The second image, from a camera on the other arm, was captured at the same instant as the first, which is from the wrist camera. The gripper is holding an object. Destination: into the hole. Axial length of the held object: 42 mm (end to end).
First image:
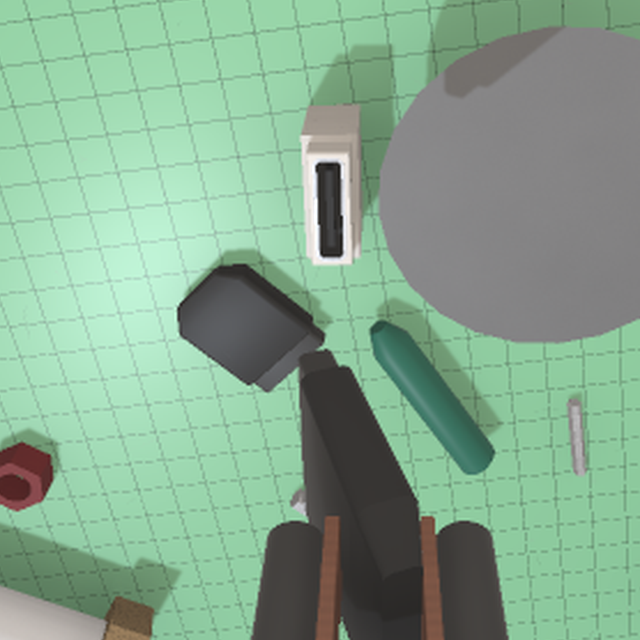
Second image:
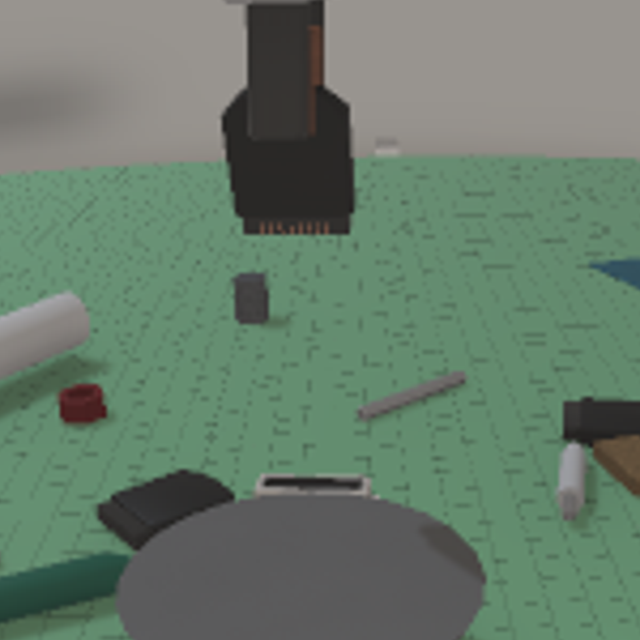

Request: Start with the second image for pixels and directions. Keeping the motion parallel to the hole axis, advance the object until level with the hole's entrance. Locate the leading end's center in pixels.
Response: [307, 486]
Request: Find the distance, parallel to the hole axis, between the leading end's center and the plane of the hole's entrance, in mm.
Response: 77 mm
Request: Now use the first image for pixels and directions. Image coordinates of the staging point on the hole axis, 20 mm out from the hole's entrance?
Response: [325, 248]
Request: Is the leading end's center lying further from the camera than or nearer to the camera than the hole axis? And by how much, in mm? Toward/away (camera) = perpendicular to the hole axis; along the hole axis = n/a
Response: Further, 1 mm
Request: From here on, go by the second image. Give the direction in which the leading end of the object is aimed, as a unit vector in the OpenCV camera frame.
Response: [0.01, 0.69, 0.72]
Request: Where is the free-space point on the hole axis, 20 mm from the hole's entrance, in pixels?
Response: [310, 421]
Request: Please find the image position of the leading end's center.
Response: [297, 229]
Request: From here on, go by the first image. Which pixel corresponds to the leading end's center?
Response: [316, 416]
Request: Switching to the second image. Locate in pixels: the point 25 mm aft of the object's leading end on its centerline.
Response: [288, 148]
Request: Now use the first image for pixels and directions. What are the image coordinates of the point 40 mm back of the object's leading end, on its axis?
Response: [397, 613]
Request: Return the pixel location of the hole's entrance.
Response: [329, 210]
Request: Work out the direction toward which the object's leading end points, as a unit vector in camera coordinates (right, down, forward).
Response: [-0.34, -0.35, 0.87]
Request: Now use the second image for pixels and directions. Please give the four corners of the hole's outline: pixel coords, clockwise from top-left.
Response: [266, 476], [362, 479], [360, 490], [262, 486]
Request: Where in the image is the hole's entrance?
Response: [312, 483]
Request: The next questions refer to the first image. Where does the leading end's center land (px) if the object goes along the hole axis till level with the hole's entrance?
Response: [338, 214]
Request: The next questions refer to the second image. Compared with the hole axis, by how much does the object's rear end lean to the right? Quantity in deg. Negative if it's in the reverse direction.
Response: -4
